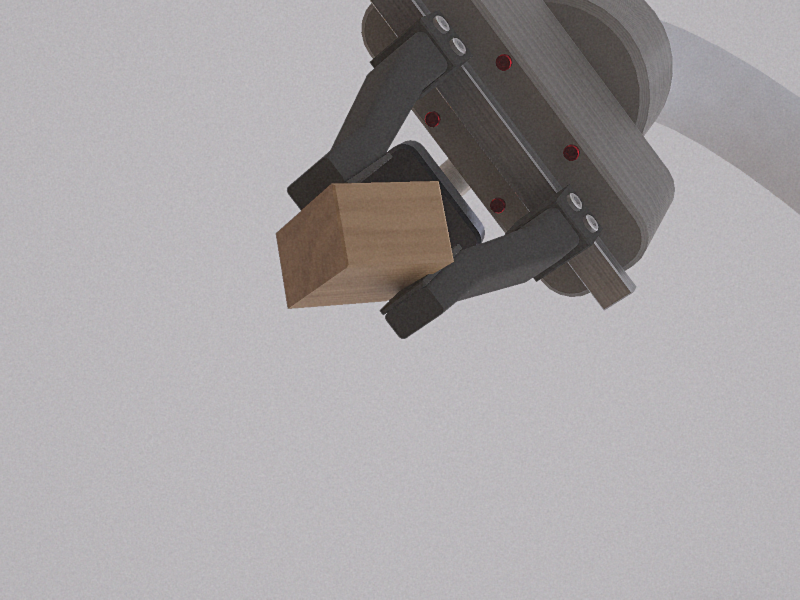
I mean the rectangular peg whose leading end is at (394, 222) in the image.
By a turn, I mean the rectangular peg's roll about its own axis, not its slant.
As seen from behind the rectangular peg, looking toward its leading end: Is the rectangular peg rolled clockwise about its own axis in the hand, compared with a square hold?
no
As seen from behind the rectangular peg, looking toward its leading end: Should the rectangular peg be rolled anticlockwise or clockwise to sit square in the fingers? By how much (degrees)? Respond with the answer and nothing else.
31° clockwise
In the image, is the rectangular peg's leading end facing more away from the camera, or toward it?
toward
